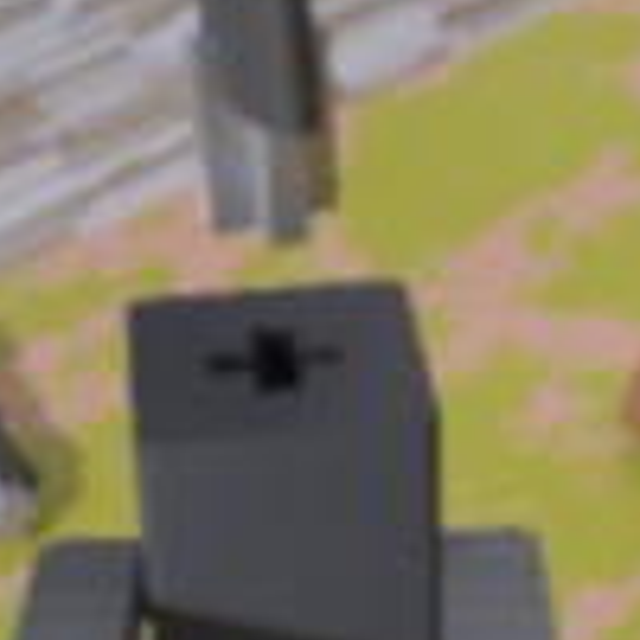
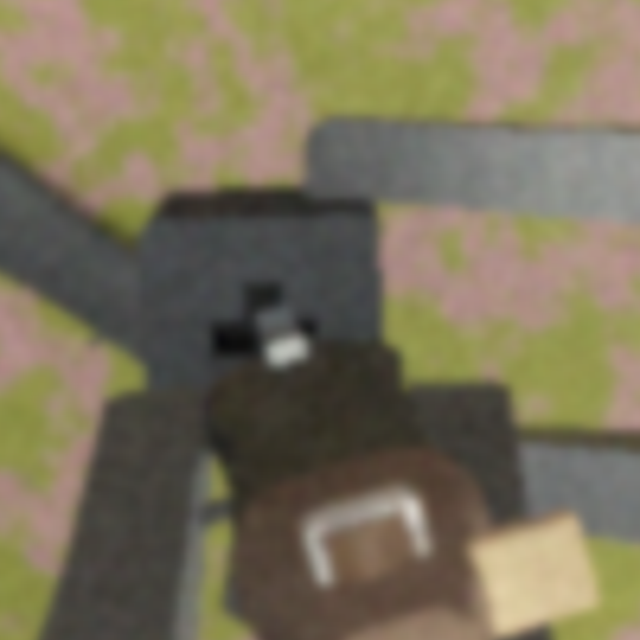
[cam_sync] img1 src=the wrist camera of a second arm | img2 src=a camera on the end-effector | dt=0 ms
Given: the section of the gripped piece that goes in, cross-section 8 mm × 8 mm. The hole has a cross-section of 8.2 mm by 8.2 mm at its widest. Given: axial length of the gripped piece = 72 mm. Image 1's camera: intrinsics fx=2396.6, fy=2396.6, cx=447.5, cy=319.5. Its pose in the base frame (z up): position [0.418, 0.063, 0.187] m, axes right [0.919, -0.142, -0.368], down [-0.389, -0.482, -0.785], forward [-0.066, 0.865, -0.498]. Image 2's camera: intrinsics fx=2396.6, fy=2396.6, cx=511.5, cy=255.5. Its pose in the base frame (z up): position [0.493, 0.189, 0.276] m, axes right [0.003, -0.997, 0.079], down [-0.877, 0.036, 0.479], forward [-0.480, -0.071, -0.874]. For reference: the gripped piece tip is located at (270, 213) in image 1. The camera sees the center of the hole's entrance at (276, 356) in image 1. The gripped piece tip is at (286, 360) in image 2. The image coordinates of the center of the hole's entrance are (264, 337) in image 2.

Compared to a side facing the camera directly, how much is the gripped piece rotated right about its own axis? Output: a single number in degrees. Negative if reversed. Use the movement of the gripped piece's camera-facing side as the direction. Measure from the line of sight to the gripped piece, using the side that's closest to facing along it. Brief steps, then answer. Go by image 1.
Across its tip, its midline runs from (210, 227) to (330, 200)
Square to the camera, that would run from (208, 218) to (333, 209)
So it's rolled about 16° right
Answer: 16
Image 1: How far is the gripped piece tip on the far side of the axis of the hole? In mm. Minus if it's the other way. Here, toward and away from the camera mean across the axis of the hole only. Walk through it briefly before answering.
Tip at (270, 213), hole at (276, 356)
Gap along the axis ≈ 11.1 mm
Pushed straight in, it lands at (280, 372)
Its miss has a component of 15.4 px toward the camera
Scale that way ≈ 7.96 px/mm
Offset = 15.4 / 7.96 = 1.9 mm
Answer: -1.9
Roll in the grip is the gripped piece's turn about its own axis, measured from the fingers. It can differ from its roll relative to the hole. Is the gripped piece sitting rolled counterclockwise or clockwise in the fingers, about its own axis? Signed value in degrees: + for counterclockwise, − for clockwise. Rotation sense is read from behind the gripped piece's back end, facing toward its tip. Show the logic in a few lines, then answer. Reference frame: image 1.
Across its tip, its midline runs from (210, 227) to (330, 200)
Square in the fingers, that would run from (208, 220) to (333, 207)
So it's rolled about 14° counterclockwise
Answer: 14
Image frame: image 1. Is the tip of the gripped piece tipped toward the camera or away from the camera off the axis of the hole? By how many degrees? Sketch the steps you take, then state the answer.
Tip at (270, 213)
10 mm back along its center line: (259, 68)
If it were straight, that would be at (262, 61)
The difference has a component of 6.5 px toward the camera
At about 6.74 px/mm, that's 6.5 / 6.74 = 1.0 mm
Its back end leans asin(1.0 / 10) = 6° that way, so its tip points away from the camera
Answer: Away, 6°
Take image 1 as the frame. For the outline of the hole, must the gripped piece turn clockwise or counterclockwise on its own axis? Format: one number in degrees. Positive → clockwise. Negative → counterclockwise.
14
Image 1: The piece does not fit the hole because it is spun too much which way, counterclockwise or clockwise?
counterclockwise
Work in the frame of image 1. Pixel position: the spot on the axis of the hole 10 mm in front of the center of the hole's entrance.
(268, 216)
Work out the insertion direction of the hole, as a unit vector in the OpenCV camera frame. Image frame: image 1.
[0.02, 0.87, 0.49]
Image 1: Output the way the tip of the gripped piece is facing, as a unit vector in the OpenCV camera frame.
[0.03, 0.82, 0.57]
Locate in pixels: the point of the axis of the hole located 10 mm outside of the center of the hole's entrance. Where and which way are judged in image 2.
(260, 359)
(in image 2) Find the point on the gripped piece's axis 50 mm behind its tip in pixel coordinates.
(359, 545)
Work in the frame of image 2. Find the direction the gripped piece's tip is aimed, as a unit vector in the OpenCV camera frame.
[-0.17, -0.15, 0.97]
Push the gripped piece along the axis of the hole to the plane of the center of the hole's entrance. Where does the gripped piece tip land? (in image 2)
(288, 335)
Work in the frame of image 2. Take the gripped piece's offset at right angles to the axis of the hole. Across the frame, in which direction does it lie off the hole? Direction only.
right
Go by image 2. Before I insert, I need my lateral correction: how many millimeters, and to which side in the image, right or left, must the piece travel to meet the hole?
1.9 mm, left
